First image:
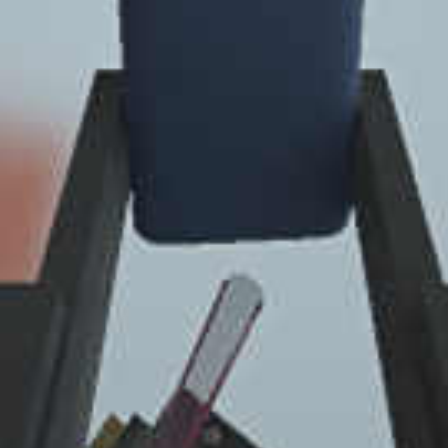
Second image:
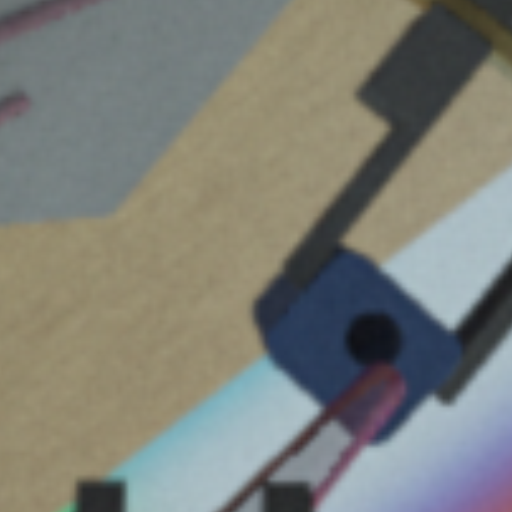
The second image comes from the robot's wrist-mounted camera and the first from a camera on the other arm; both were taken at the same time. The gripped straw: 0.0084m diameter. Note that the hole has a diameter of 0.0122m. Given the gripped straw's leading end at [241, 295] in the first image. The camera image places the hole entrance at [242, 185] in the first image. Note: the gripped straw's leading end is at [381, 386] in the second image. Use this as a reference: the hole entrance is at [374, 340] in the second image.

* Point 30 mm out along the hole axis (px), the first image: [242, 316]
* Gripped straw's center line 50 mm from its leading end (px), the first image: [188, 410]
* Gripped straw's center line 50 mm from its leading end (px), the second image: [320, 454]
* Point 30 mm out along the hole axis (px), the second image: [399, 363]
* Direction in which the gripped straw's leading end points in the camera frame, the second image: [0.33, -0.01, 0.95]
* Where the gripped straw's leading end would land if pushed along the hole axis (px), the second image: [357, 359]
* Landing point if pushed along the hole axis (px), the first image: [241, 162]
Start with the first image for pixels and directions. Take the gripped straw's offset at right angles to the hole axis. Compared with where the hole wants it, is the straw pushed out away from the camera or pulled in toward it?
Pushed out
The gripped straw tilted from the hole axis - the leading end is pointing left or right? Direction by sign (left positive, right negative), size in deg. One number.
-13.7
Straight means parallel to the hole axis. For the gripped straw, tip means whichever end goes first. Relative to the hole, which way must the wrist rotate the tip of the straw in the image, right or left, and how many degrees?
Left, 13.7 degrees
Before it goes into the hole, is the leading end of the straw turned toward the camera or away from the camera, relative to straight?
toward
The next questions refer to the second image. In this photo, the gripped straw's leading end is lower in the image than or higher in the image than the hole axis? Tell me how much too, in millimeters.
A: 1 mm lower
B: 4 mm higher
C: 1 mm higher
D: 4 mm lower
D
